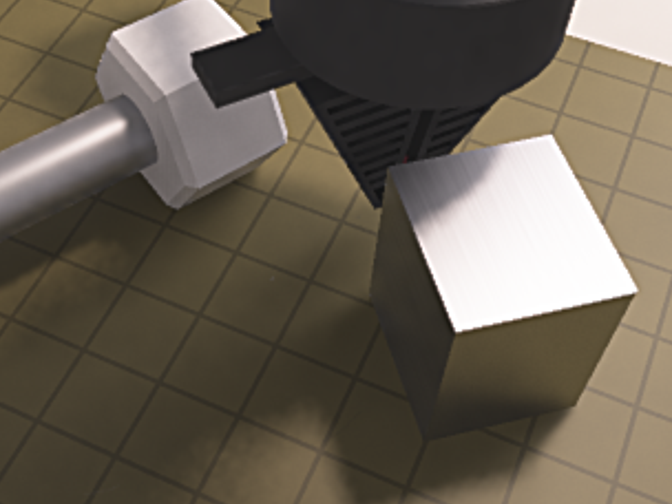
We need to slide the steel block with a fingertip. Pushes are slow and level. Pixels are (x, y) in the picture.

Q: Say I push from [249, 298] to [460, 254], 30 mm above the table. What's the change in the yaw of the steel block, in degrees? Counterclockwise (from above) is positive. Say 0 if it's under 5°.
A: -45
